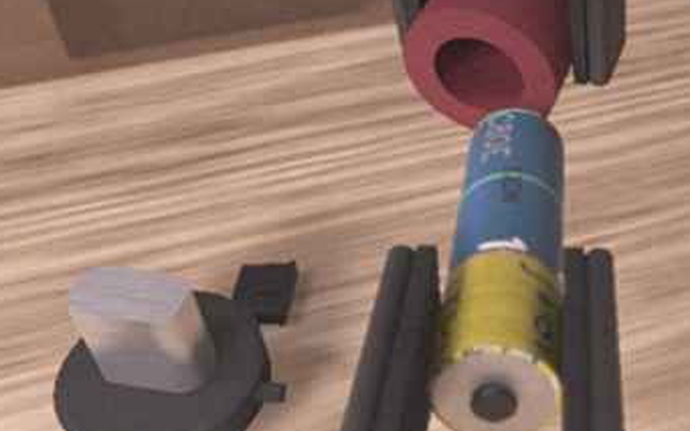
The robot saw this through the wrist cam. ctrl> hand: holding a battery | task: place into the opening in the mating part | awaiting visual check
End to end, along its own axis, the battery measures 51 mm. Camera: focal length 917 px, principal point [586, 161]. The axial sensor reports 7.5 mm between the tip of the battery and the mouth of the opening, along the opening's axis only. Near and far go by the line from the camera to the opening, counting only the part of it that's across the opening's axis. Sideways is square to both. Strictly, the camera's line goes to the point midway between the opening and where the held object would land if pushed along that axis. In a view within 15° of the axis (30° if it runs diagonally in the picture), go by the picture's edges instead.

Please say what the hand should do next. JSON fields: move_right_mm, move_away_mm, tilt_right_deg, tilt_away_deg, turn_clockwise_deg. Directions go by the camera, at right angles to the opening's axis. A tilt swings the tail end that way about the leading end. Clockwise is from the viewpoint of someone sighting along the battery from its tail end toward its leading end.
{"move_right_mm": -10.3, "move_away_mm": -2.6, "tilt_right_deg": -9, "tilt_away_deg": 20, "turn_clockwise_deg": 0}
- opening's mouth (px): [478, 75]
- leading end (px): [517, 149]
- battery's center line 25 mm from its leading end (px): [507, 251]
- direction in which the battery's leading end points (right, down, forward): [-0.02, -0.54, 0.84]
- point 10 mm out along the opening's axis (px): [454, 119]
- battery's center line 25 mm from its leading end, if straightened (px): [456, 278]
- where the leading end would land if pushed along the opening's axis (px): [532, 116]
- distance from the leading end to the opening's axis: 10.6 mm
